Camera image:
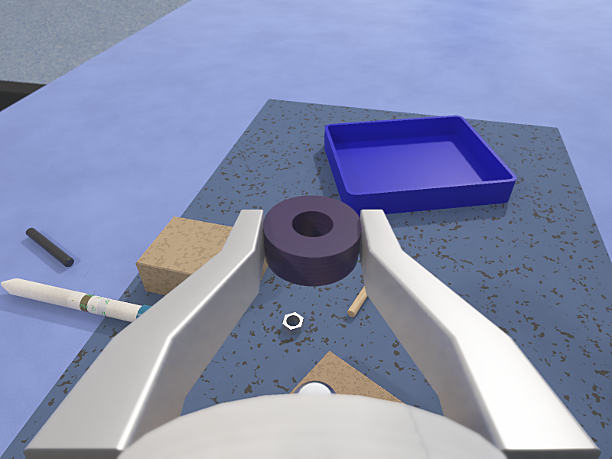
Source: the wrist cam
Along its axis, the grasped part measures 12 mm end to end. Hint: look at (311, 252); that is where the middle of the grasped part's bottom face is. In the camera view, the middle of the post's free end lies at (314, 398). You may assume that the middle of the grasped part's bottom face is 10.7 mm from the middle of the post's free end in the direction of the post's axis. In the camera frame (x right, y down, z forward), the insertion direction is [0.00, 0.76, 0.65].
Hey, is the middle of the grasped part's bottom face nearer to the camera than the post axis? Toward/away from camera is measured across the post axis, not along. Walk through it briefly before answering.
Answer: Leading end at (311, 252), post at (314, 398)
Gap along the axis ≈ 10.7 mm
Pushed straight on, it lands at (311, 275)
Its miss has a component of 121.0 px further from the camera
Scale that way ≈ 2.77 px/mm
Offset = 121.0 / 2.77 = 43.7 mm
=> No
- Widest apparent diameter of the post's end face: 35 px
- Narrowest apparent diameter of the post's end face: 33 px
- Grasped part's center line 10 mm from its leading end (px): (312, 228)
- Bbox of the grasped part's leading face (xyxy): [265, 223, 358, 286]
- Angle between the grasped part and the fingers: 81 degrees
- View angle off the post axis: 28 degrees
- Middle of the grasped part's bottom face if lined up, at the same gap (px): (314, 376)
